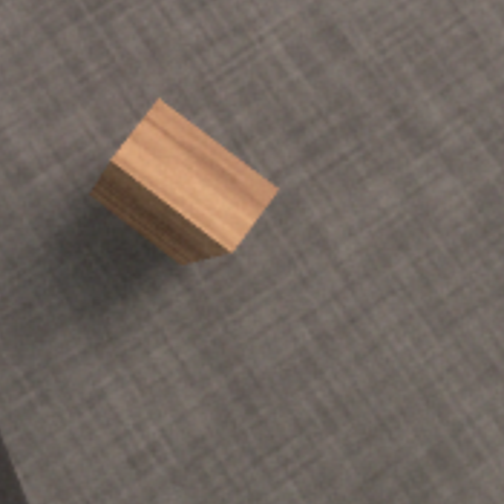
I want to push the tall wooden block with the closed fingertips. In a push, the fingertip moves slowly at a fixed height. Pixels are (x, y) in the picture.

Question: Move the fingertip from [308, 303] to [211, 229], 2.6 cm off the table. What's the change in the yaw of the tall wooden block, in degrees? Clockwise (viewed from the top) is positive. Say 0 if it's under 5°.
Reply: 0
